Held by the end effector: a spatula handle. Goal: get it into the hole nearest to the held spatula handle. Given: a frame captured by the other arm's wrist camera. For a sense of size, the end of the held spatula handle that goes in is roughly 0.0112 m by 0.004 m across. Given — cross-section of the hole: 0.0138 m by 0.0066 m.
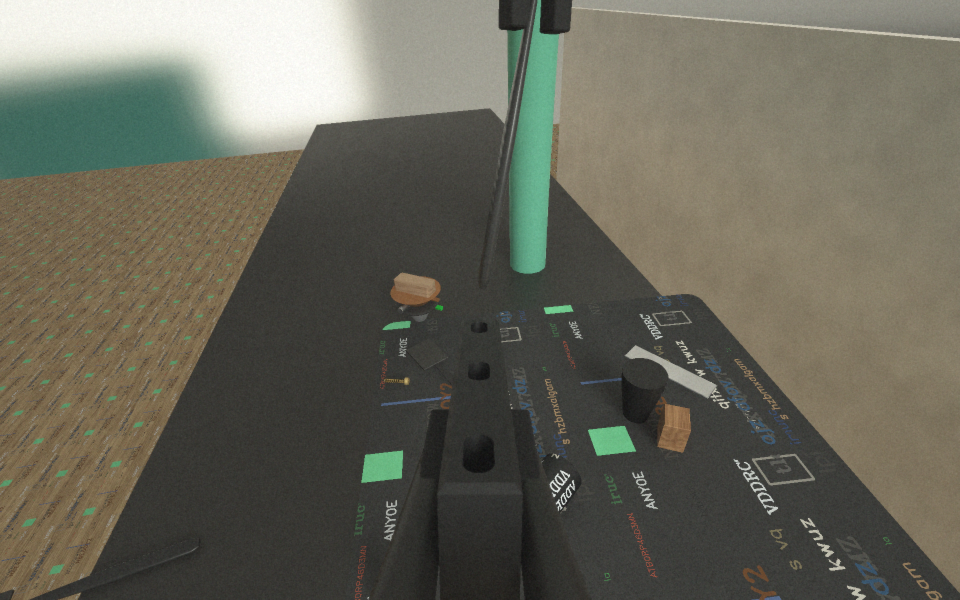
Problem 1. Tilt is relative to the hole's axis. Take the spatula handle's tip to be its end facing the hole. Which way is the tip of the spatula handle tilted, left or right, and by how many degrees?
Left, 10 degrees
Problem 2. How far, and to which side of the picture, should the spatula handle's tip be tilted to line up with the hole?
10° to the right
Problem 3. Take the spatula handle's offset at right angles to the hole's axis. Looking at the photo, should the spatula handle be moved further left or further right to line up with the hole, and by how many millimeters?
Further left, 1 mm
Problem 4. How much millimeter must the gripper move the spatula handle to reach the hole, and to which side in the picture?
1 mm to the left
